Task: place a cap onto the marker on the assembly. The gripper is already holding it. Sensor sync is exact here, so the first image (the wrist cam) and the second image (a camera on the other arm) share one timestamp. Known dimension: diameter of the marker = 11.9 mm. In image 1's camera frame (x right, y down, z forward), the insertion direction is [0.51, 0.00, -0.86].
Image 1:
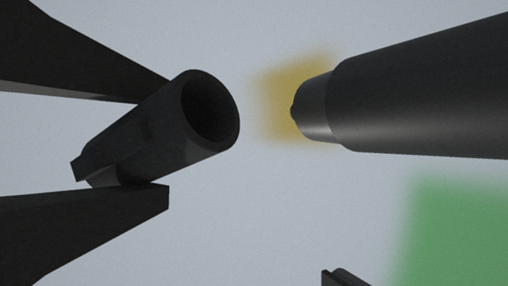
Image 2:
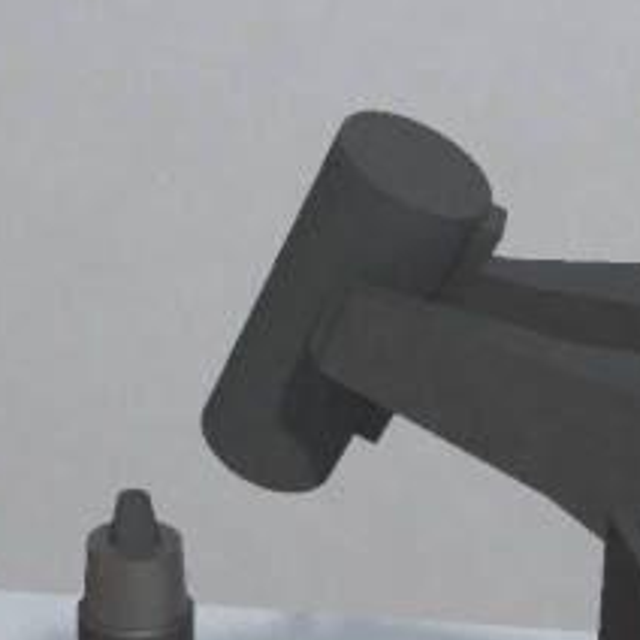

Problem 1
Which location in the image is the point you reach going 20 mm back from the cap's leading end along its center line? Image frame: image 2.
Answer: x=341, y=303
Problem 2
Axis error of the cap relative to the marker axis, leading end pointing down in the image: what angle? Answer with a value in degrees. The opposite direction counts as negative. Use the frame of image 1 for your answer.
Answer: -14
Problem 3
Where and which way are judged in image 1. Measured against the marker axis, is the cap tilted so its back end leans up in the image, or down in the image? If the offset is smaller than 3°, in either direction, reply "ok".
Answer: down
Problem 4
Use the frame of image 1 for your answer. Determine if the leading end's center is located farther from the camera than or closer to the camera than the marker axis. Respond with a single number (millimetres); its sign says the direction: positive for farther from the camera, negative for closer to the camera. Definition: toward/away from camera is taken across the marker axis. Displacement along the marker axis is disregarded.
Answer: -14.3
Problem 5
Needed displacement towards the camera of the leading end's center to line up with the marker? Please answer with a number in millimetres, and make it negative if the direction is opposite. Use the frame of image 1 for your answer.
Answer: -14.3
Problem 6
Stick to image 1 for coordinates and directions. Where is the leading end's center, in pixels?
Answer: x=210, y=109
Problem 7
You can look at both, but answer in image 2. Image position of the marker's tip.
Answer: x=133, y=495
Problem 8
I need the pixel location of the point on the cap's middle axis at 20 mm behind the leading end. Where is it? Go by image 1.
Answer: x=149, y=143
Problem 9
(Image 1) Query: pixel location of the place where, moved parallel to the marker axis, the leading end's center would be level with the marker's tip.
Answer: x=224, y=106
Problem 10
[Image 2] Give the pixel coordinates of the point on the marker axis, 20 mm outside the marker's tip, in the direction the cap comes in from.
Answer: x=130, y=321
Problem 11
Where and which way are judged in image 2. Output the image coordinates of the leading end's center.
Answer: x=266, y=442
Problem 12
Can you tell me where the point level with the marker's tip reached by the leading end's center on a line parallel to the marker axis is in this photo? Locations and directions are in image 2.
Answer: x=265, y=494
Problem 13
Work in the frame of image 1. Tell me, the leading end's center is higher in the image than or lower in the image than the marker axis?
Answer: higher
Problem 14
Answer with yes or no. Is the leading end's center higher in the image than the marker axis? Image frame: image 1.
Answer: yes
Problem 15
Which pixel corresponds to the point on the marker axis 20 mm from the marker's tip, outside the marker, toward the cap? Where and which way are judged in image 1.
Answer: x=245, y=117
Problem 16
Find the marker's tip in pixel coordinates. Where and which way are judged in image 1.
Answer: x=297, y=111
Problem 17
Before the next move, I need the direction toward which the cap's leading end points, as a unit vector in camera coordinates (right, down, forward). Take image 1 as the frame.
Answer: [0.74, -0.31, -0.60]
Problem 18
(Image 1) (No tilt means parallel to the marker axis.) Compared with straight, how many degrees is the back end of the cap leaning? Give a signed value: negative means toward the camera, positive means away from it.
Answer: -23°
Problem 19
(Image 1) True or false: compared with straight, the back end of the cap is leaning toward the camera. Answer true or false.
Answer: true
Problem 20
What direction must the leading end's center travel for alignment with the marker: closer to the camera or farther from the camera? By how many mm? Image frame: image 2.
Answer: 0.6 mm closer
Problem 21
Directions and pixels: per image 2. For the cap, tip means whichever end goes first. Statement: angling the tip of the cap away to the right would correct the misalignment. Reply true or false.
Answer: true
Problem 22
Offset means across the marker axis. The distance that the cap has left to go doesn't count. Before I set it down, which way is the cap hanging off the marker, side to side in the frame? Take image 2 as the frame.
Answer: Right
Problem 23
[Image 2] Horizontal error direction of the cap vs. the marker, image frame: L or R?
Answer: R
